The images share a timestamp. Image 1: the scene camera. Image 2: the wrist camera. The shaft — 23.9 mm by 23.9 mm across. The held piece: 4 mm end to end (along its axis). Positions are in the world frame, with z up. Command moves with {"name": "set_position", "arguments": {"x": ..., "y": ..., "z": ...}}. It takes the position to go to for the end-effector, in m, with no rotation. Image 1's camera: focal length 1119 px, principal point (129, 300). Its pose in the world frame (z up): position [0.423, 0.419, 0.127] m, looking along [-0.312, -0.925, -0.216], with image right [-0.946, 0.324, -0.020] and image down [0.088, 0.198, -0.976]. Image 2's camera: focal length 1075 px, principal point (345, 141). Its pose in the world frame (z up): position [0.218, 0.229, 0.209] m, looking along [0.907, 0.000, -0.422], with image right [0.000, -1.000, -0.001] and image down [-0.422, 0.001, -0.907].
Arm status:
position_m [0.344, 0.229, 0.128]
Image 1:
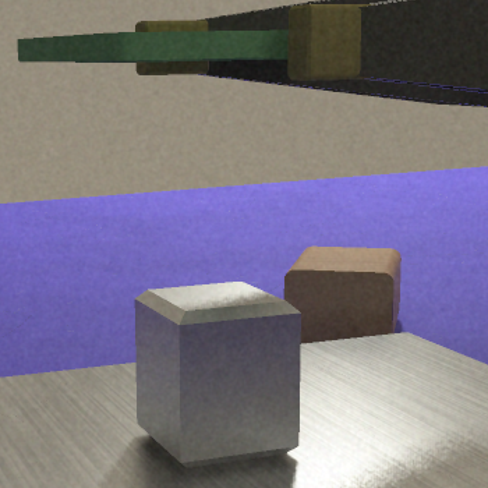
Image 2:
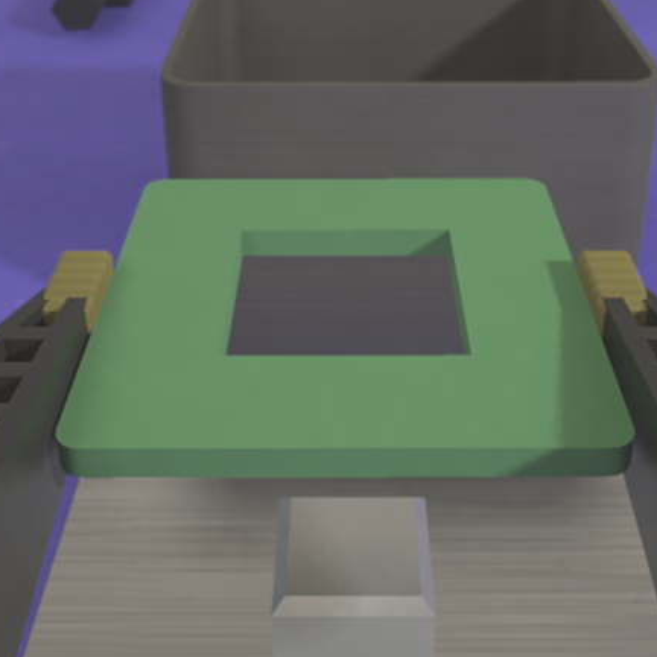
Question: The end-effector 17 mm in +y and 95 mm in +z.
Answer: {"name": "set_position", "arguments": {"x": 0.344, "y": 0.246, "z": 0.223}}

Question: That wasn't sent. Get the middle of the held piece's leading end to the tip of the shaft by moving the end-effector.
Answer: {"name": "set_position", "arguments": {"x": 0.346, "y": 0.228, "z": 0.084}}
